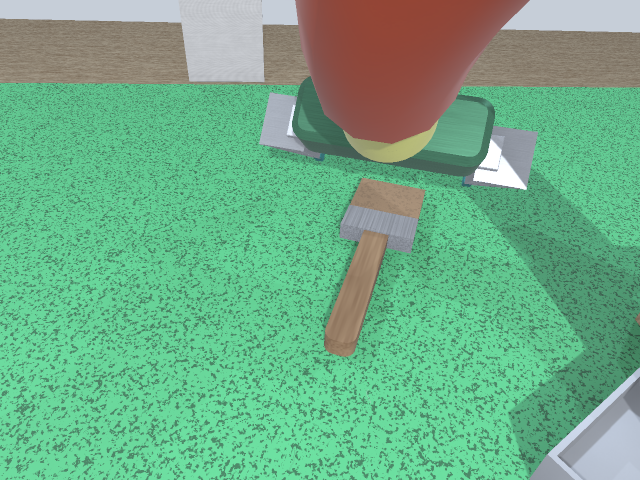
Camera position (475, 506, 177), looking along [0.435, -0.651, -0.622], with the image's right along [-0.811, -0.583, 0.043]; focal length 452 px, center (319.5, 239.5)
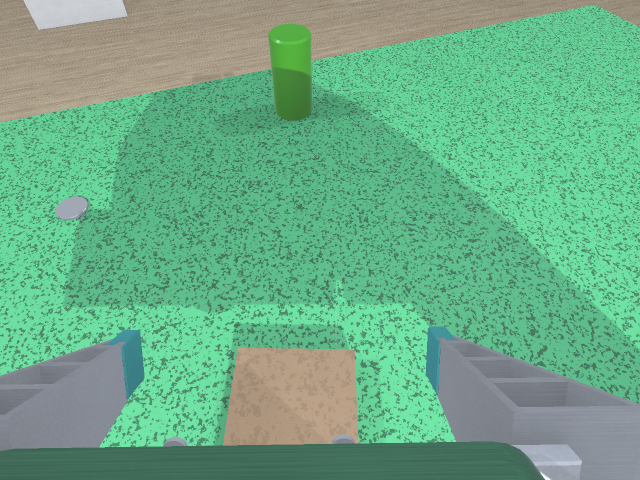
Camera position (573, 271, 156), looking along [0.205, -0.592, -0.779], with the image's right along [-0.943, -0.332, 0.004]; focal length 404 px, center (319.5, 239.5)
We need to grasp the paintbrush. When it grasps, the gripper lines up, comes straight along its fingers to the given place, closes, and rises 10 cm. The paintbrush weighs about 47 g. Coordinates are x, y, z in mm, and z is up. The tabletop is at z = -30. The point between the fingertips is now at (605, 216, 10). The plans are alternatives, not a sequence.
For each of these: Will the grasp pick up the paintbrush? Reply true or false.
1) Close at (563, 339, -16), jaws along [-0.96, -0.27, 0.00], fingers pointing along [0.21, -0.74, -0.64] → true
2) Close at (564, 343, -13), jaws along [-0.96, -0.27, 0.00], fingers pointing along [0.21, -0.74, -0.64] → true
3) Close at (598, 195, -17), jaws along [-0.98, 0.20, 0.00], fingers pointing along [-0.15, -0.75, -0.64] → false
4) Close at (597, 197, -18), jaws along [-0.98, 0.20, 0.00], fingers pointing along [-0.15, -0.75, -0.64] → false
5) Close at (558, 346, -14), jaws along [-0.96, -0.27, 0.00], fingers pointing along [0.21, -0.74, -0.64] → true
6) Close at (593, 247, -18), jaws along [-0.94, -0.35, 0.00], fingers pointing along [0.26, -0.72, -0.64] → true
